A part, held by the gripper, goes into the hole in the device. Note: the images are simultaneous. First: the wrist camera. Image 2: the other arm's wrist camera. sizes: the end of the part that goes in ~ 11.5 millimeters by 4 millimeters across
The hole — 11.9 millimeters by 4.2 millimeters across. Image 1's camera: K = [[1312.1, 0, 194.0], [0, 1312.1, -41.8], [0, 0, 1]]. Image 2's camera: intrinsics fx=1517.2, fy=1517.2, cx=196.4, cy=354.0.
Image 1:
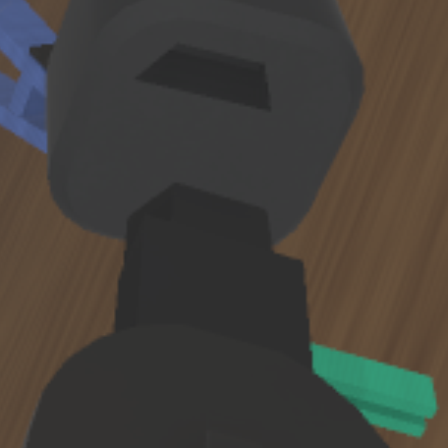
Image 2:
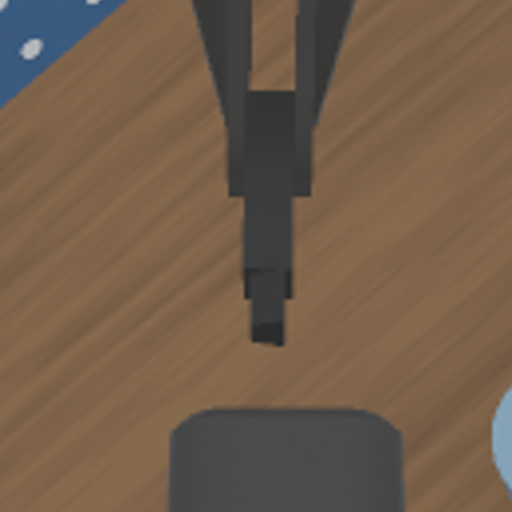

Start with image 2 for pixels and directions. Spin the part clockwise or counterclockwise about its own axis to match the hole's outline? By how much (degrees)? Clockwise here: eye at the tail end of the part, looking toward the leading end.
0°
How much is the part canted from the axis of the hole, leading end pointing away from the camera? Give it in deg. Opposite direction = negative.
7
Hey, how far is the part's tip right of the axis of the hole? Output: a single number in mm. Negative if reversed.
4
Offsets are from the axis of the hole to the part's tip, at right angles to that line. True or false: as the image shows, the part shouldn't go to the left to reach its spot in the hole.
False
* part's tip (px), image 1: [211, 214]
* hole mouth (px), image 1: [212, 74]
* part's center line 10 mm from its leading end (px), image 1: [210, 309]
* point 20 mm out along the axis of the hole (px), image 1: [249, 243]
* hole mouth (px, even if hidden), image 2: [226, 432]
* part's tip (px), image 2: [267, 334]
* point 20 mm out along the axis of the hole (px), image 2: [229, 270]
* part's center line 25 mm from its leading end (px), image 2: [270, 130]
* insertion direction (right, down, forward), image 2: [-0.03, 0.92, -0.39]
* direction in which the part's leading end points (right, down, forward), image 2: [-0.03, 0.96, -0.26]
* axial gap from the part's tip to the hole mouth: 12 mm
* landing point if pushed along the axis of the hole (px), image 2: [266, 433]
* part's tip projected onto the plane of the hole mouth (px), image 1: [193, 118]
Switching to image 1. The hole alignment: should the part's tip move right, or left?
right
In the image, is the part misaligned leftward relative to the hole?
Yes
